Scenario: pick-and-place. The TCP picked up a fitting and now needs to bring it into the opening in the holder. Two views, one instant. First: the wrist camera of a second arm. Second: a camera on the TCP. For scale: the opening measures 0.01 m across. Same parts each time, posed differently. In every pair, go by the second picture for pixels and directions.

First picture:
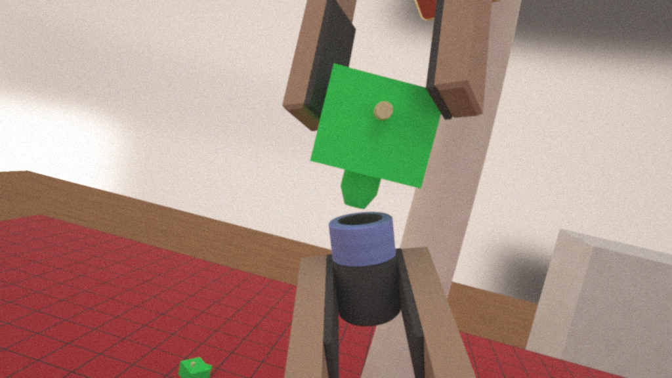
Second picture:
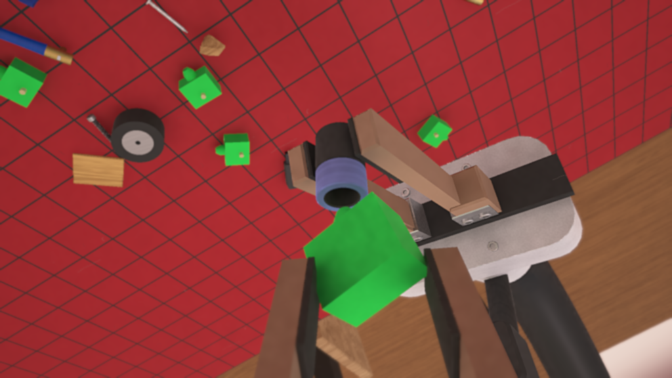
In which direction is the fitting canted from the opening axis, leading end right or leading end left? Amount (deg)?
14.4° left
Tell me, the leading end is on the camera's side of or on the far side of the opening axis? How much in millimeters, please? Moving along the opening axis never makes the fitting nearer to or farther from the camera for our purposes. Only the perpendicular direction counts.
2 mm to the far side

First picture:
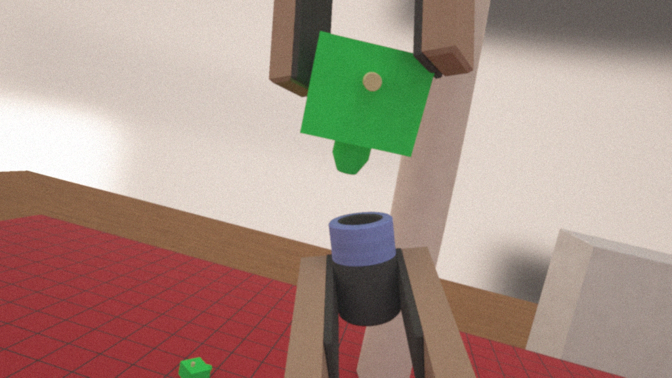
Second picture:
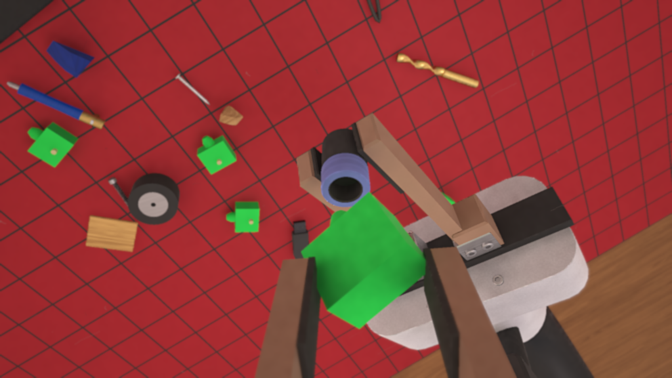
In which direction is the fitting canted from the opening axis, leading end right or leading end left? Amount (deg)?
20.0° left
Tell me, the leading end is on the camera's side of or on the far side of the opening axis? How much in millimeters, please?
0 mm
